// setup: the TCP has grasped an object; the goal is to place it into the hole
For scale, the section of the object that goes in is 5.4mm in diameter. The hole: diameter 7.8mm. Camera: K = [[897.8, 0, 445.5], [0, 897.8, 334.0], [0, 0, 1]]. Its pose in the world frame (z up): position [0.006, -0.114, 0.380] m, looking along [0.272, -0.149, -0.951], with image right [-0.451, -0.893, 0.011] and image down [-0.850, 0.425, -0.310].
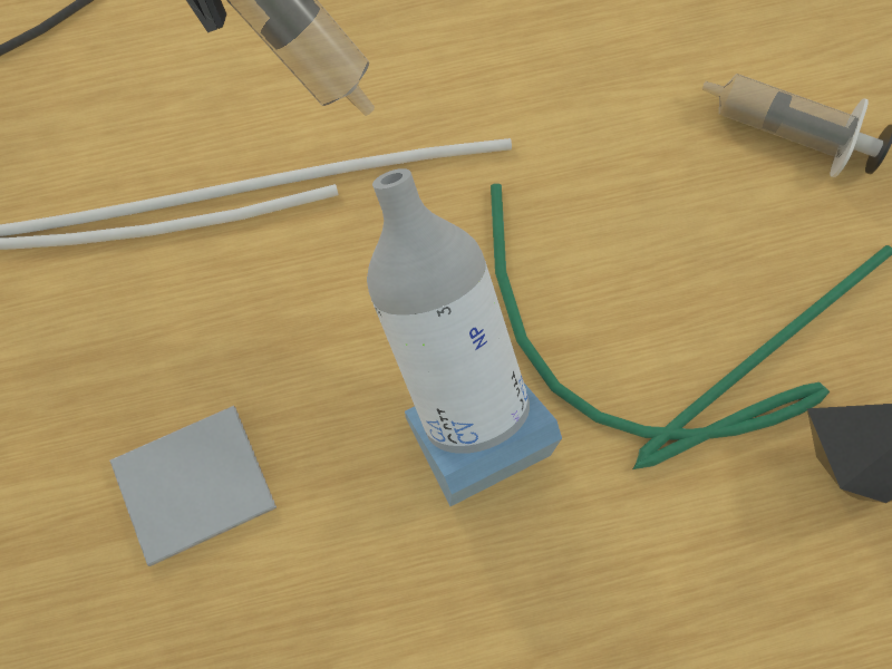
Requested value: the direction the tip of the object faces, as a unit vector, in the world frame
[-0.65, -0.35, -0.67]
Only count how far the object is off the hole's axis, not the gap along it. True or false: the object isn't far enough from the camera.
True
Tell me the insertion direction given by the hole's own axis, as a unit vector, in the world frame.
[-0.66, 0.00, -0.75]
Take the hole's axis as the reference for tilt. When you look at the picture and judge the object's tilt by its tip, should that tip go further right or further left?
The tip should go further left.
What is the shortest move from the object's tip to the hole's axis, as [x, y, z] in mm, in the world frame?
[3.8, -0.2, -3.3]
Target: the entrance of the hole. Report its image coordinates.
[391, 178]
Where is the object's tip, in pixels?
[369, 111]
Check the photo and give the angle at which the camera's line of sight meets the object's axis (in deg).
73
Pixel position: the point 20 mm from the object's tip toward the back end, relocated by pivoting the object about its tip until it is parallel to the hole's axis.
[347, 50]
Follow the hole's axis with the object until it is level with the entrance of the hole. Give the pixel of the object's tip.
[395, 183]
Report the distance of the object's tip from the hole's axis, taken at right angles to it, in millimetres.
5.0
